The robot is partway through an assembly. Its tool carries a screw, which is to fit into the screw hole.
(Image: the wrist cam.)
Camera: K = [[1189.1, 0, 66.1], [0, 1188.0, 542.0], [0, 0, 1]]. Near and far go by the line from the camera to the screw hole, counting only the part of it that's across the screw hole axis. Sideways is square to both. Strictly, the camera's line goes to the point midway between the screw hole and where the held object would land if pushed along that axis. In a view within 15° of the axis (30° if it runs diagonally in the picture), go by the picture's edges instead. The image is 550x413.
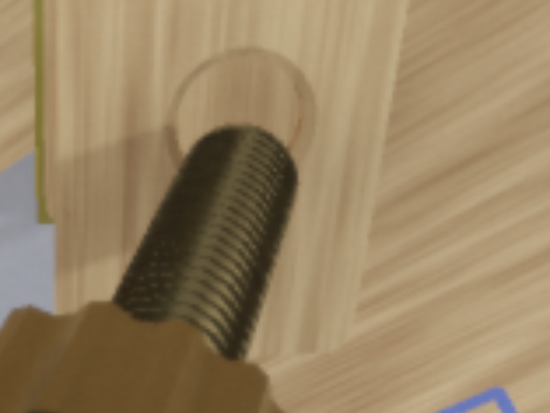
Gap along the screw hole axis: 10.4 mm
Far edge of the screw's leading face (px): (259, 230)
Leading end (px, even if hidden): (239, 180)
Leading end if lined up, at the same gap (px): (251, 148)
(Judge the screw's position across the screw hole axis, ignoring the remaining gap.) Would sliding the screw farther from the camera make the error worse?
Yes
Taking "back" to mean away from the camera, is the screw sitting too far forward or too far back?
too far back
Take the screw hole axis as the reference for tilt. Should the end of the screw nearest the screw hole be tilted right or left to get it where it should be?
left
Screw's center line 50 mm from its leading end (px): (179, 327)
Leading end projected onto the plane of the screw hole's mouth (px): (229, 157)
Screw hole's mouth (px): (241, 126)
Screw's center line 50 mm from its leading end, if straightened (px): (299, 326)
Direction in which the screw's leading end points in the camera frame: [0.27, -0.61, 0.74]
